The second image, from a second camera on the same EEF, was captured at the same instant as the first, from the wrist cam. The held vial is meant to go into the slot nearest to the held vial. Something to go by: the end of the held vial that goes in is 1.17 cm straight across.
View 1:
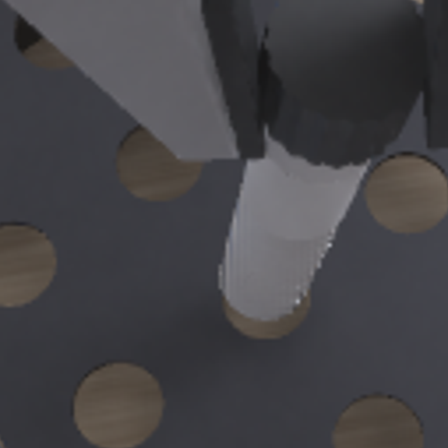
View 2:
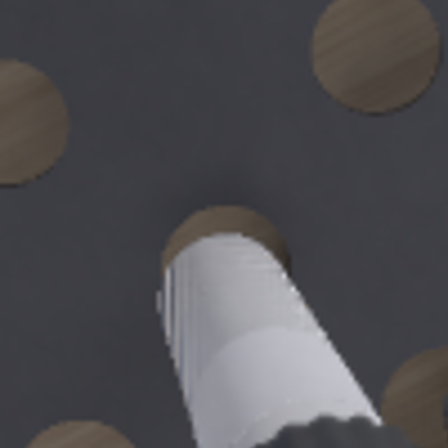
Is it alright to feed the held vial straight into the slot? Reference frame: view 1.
Not yet. Swing the held vial's back end 8° left, pivoting on its leading end. Then guide it straight in.
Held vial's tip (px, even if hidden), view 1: (262, 280)
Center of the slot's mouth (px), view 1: (266, 296)
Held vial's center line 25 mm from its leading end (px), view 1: (287, 214)
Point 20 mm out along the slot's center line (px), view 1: (261, 251)
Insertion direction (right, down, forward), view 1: [-0.04, 0.23, 0.97]
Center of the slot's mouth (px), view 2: (226, 269)
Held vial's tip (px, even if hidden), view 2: (223, 296)
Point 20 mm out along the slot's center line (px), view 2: (222, 339)
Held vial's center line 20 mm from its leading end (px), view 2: (251, 358)
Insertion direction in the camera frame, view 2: [-0.03, -0.11, 0.99]
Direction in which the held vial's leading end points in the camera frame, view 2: [-0.16, -0.05, 0.99]
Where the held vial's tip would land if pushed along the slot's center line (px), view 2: (224, 270)
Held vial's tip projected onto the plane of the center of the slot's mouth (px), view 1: (264, 296)
